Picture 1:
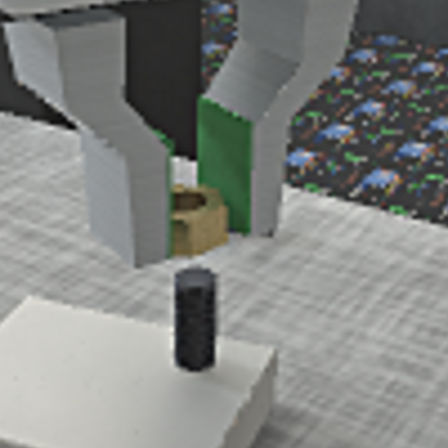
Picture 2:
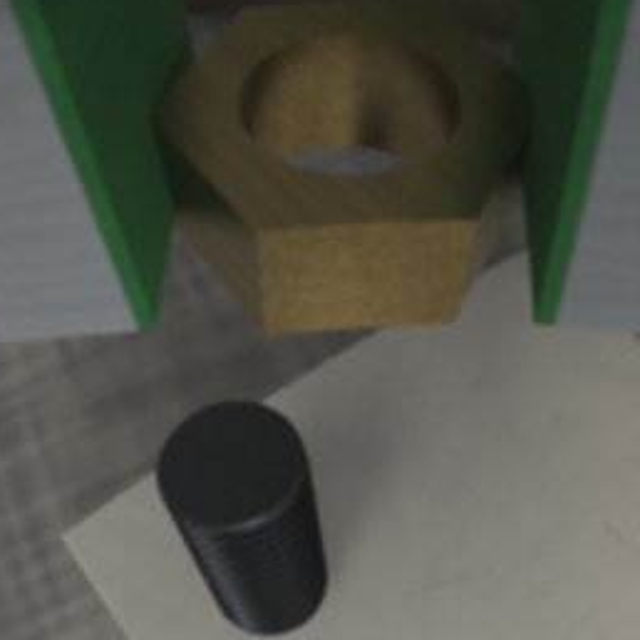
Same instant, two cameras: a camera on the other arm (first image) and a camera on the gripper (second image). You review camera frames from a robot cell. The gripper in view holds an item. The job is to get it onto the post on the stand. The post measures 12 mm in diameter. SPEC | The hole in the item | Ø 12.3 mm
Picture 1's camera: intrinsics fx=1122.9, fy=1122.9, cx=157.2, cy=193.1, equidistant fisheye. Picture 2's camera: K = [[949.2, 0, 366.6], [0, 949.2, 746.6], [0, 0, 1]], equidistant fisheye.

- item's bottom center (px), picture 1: [185, 239]
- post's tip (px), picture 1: [196, 276]
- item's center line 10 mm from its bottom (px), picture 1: [182, 202]
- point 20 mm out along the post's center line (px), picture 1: [197, 208]
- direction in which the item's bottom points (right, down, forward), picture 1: [0.09, 0.91, 0.41]
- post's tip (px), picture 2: [229, 461]
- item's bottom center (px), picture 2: [345, 210]
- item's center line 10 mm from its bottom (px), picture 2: [349, 101]
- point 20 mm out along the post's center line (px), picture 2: [177, 304]
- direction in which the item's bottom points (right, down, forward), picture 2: [-0.04, 0.14, 0.99]
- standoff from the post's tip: 18 mm
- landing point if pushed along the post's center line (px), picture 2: [355, 359]
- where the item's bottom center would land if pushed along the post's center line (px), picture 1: [184, 301]
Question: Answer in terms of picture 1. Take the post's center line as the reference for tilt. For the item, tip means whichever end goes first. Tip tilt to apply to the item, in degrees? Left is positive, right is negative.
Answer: +5°
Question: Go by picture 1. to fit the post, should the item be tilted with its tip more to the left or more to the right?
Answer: left
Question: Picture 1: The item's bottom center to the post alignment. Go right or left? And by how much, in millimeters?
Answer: 3 mm right
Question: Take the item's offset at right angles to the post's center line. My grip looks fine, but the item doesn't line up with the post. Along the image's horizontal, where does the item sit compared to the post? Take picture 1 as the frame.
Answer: To the left of it.
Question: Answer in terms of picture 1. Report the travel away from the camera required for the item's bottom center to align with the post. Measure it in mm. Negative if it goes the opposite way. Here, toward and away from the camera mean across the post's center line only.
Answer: 13
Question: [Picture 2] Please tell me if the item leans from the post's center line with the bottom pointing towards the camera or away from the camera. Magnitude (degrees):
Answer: 3° away
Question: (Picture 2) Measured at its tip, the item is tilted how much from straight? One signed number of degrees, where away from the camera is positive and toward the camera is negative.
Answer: +3°
